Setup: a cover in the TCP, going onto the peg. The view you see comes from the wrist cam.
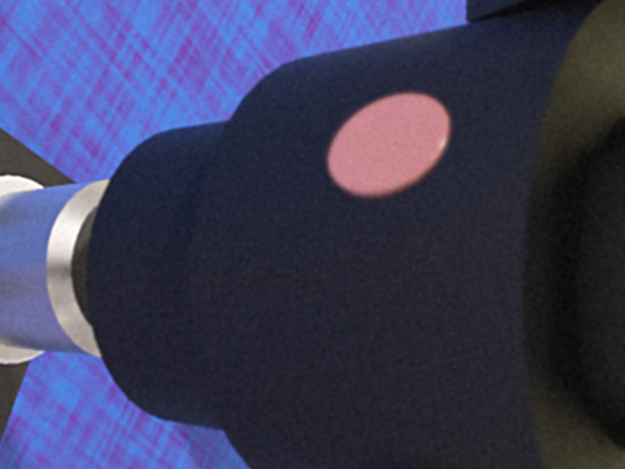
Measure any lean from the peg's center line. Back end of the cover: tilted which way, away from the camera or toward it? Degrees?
Away from the camera, 2.3°
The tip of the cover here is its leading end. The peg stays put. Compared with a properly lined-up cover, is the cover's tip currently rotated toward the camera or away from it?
The tip is rotated 2.3° toward the camera.
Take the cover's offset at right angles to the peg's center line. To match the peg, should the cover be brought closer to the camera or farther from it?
Farther
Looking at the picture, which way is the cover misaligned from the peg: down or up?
Down
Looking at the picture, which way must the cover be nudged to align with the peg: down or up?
Up
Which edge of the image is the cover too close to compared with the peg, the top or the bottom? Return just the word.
bottom
